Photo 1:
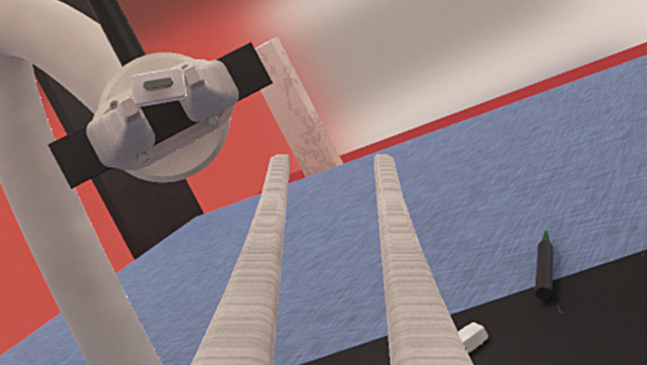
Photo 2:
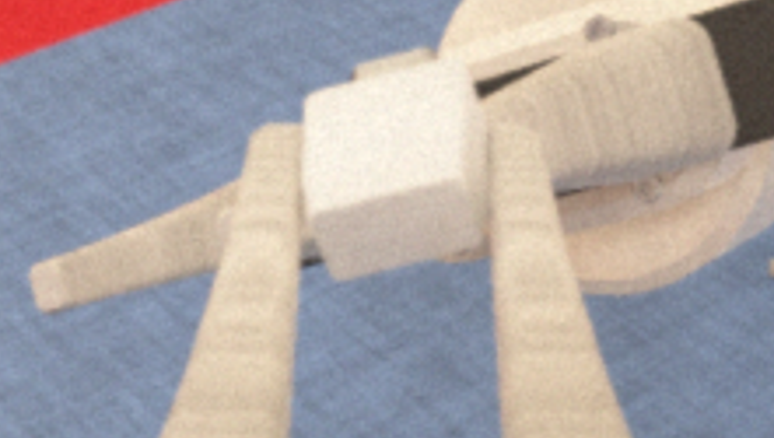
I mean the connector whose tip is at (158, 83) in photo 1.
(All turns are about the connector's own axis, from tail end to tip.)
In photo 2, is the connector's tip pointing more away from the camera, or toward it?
away

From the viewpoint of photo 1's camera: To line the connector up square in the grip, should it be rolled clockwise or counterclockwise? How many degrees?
18° counterclockwise

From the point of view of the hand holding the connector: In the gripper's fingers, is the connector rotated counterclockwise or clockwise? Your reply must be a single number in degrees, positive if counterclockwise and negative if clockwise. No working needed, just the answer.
18

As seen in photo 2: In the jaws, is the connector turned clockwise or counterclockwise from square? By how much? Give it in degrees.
18° counterclockwise

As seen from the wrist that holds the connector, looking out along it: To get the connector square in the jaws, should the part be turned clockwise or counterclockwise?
clockwise
